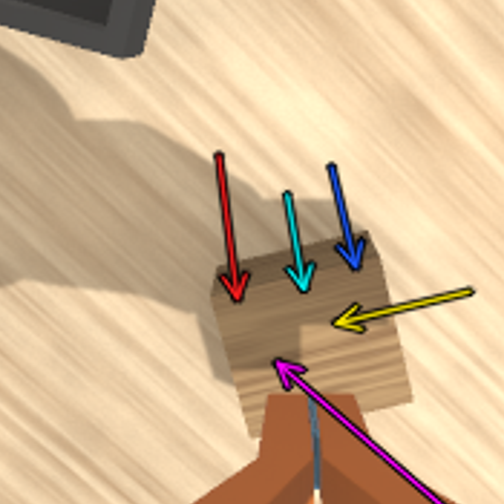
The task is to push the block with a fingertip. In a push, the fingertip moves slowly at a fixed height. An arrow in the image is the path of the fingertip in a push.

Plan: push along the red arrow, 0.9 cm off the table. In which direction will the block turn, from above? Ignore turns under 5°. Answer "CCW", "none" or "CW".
CCW
